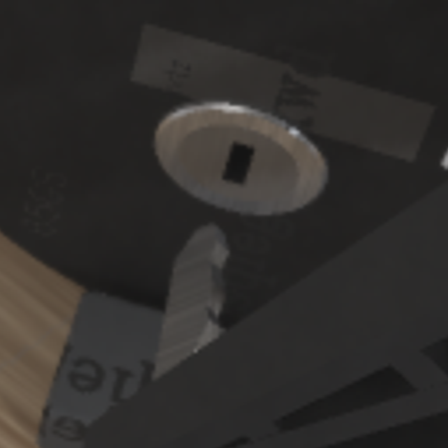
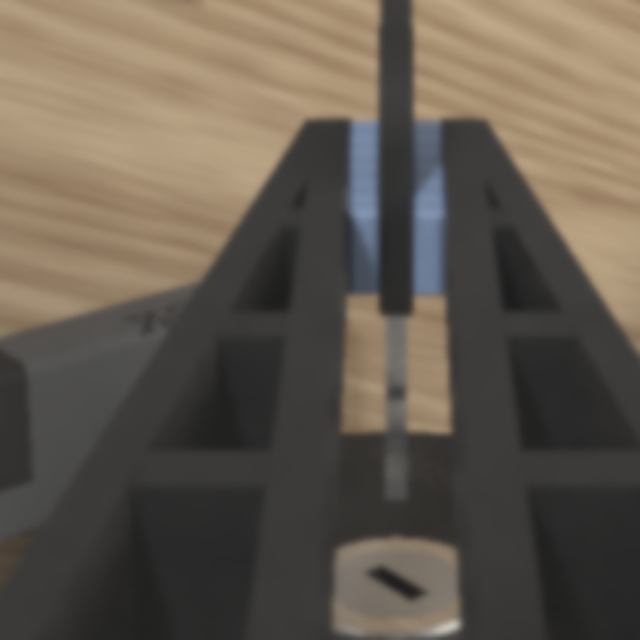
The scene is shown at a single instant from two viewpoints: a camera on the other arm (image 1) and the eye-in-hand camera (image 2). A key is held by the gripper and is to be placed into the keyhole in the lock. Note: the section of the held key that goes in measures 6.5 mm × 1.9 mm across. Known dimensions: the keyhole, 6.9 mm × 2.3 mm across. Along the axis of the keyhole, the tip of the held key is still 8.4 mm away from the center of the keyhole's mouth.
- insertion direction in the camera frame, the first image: [0.32, -0.84, 0.43]
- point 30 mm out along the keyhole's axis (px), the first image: (160, 408)
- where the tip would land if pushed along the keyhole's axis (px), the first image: (231, 165)

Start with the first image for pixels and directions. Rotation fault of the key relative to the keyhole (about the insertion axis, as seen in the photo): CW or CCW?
CW

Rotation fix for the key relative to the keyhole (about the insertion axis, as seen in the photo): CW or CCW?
CCW

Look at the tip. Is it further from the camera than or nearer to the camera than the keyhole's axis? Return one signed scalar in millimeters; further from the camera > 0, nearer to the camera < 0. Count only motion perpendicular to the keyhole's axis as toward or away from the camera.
+1
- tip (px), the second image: (396, 493)
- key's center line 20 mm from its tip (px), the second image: (396, 301)
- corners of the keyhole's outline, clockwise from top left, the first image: (233, 140), (255, 147), (243, 185), (221, 178)
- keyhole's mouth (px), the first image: (238, 163)
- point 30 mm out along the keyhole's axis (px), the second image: (393, 272)

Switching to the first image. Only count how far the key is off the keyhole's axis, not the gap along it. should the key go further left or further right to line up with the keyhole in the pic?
further right

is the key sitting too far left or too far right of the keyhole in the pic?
too far left
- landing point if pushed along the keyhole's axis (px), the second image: (396, 578)
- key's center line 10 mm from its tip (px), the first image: (196, 307)

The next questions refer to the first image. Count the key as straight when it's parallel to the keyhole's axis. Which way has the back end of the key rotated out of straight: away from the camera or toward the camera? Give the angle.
Toward the camera, 7.3°

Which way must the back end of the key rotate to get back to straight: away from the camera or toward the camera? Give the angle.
Away from the camera, 7.3°
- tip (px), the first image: (210, 231)
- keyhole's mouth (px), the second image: (395, 583)

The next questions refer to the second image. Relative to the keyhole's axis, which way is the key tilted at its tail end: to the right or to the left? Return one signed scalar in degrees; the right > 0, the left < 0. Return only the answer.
+0.3
